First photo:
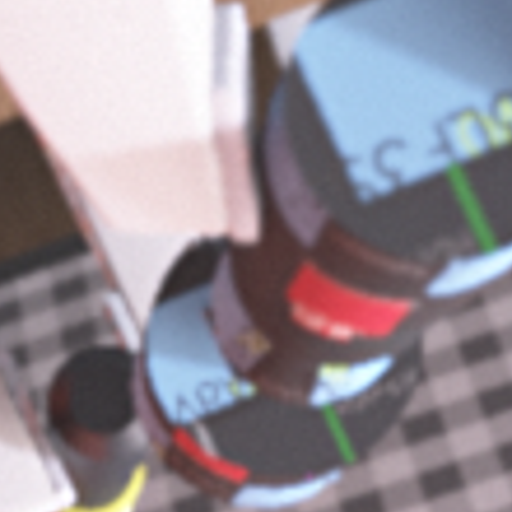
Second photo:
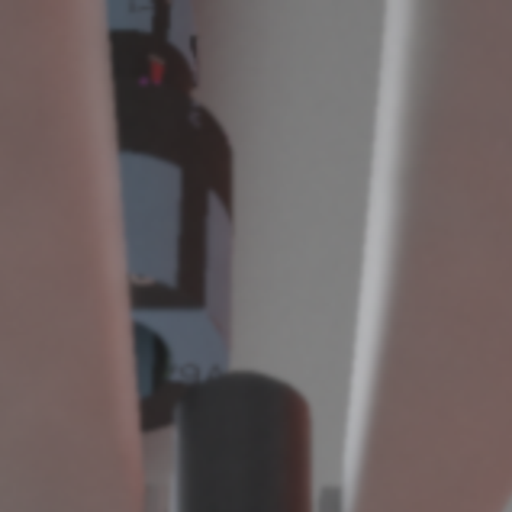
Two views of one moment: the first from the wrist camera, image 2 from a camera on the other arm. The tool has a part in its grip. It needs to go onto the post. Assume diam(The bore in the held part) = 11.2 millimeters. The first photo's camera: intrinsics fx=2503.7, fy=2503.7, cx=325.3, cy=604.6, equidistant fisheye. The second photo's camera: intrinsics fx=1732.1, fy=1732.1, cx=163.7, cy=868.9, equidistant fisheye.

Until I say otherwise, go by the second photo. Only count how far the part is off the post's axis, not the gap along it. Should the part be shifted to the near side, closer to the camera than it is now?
Yes
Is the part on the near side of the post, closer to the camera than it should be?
No
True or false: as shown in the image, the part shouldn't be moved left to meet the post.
True
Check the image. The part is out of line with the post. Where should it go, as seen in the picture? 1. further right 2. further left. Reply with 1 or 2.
1
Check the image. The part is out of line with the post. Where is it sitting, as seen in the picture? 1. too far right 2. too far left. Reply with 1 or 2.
2
